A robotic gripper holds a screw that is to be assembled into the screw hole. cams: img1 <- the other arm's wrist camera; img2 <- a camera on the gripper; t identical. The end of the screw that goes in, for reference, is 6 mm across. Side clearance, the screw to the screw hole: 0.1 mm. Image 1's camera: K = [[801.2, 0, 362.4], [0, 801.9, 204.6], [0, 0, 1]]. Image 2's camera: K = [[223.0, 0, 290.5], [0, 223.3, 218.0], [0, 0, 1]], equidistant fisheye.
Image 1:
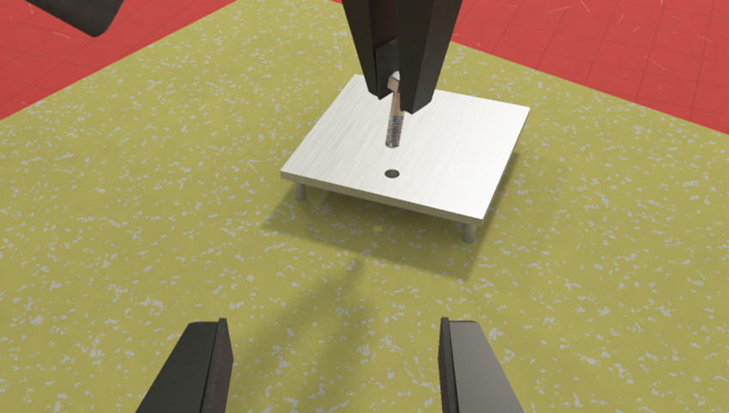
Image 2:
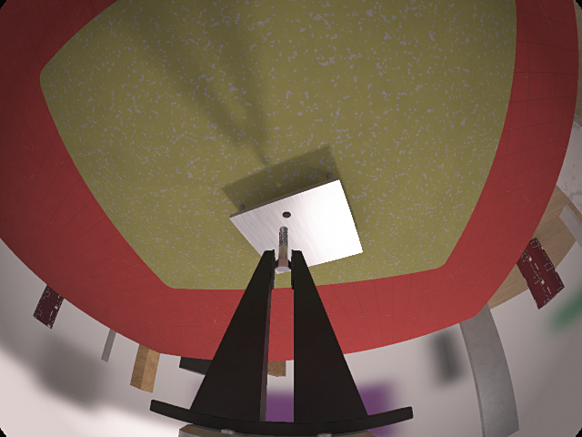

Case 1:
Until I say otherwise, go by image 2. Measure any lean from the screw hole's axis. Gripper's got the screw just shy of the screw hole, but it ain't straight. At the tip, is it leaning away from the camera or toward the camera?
Toward
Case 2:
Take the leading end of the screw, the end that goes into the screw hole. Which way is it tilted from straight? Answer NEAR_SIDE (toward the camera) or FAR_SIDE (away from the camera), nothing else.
NEAR_SIDE
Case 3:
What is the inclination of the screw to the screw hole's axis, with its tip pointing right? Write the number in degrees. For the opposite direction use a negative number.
0
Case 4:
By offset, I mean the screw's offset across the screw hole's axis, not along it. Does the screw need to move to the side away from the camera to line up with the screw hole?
Yes
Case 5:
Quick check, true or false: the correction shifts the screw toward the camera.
False
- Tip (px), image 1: [391, 145]
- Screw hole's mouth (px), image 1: [392, 173]
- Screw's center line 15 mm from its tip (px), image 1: [397, 110]
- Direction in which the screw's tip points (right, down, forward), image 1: [-0.13, 0.84, 0.52]
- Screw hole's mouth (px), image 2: [286, 214]
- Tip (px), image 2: [283, 228]
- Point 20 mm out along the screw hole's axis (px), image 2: [286, 235]
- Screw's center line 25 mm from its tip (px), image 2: [282, 263]
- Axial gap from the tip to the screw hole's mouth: 15.5 mm
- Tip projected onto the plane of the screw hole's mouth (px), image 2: [284, 212]
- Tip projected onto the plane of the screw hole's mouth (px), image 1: [391, 177]
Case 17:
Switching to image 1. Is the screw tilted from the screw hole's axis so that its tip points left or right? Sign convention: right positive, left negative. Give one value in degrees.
-8
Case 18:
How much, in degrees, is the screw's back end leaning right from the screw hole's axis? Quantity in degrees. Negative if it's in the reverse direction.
8
